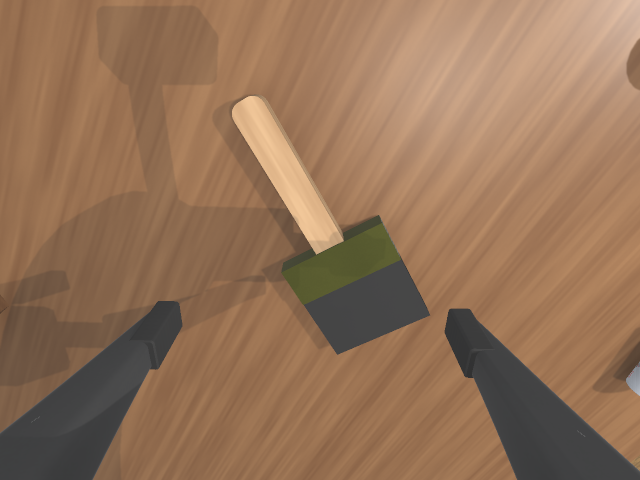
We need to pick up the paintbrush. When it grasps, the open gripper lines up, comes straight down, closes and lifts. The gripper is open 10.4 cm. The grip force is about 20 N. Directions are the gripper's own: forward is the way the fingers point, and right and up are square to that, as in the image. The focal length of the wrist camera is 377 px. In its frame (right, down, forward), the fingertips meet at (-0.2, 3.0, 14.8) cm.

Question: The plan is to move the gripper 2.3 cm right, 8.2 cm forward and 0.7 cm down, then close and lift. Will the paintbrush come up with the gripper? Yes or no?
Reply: Yes
